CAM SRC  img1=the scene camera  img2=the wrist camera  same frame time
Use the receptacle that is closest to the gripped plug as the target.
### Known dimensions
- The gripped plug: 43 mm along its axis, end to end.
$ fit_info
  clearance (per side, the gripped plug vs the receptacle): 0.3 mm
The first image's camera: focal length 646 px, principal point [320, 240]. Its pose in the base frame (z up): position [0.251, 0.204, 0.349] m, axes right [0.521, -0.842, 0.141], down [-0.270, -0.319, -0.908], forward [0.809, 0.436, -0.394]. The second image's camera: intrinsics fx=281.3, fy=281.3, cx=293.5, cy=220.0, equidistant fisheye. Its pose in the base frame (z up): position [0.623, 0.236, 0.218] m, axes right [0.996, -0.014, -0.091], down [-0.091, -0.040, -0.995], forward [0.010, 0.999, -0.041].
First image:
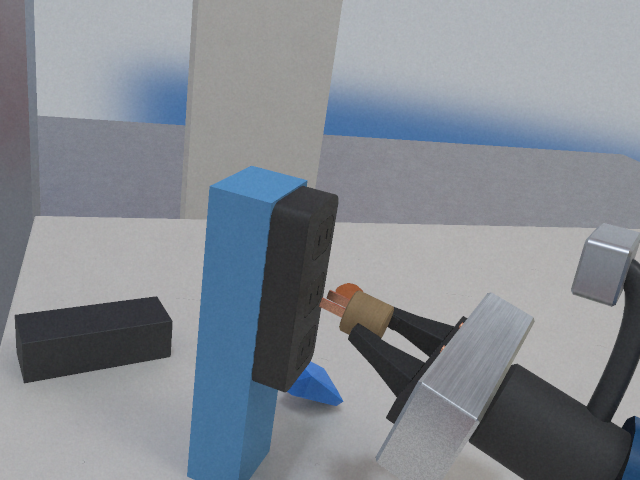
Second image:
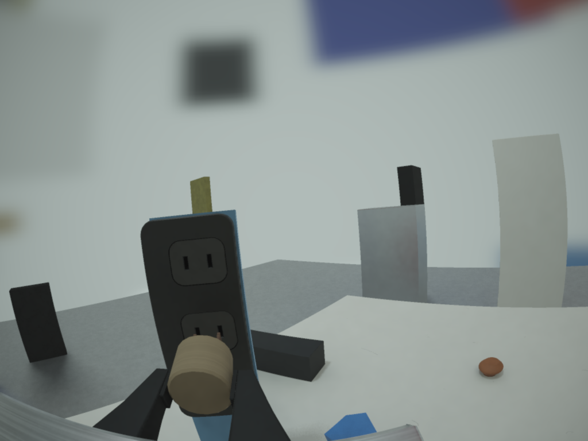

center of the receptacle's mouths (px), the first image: [314, 294]
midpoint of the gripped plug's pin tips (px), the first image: [324, 297]
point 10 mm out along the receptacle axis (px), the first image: [328, 299]
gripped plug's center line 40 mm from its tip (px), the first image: [381, 325]
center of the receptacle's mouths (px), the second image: [209, 332]
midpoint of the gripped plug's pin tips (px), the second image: [207, 337]
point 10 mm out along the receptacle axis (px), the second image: [207, 340]
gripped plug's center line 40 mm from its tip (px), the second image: [200, 390]
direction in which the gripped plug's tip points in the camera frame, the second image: [-0.18, -0.18, 0.97]
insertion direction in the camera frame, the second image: [-0.19, -0.02, 0.98]
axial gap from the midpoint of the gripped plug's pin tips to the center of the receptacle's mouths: 7 mm
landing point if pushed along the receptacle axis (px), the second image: [209, 332]
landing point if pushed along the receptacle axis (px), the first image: [314, 294]
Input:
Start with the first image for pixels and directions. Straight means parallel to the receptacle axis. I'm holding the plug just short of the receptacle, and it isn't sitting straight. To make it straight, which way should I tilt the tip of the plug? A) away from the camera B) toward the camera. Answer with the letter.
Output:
A
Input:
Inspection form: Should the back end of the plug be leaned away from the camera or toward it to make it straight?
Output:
The back end should be leaned 3° toward the camera.
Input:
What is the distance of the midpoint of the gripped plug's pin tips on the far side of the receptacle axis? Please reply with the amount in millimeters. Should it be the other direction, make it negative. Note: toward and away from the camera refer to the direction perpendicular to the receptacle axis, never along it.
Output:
0
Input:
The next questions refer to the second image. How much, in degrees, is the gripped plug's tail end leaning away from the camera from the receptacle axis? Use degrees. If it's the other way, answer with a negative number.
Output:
9
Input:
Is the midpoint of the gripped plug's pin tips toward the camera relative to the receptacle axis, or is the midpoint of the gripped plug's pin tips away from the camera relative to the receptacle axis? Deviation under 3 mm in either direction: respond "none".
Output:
none
